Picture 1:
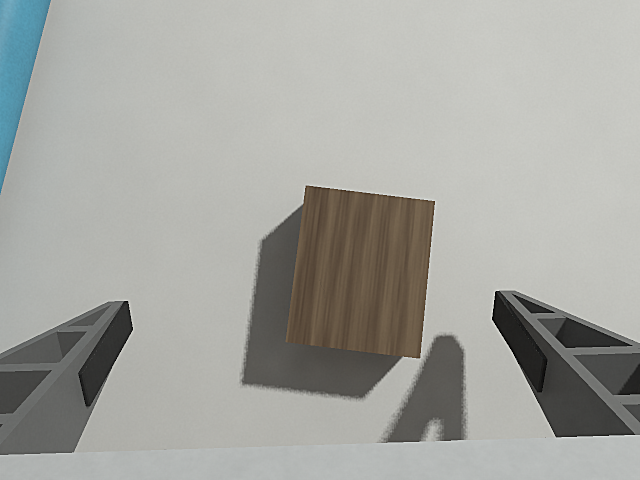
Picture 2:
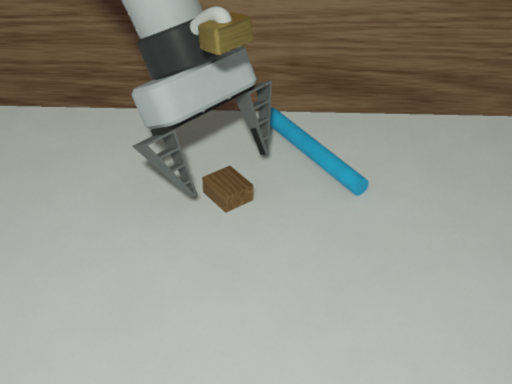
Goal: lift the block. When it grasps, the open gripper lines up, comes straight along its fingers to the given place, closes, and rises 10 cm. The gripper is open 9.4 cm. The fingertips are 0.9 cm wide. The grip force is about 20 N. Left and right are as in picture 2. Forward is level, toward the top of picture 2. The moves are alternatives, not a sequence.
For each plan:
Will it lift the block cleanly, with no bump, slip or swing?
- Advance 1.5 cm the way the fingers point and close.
Yes
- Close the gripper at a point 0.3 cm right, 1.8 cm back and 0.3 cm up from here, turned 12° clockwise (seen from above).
Yes
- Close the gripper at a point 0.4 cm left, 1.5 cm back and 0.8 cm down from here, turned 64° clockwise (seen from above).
Yes
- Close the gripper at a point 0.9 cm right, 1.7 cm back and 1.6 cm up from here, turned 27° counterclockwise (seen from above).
No
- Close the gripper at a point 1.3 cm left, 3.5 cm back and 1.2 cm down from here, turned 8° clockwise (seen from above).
Yes
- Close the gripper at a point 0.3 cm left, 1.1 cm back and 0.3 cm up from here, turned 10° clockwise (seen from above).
Yes
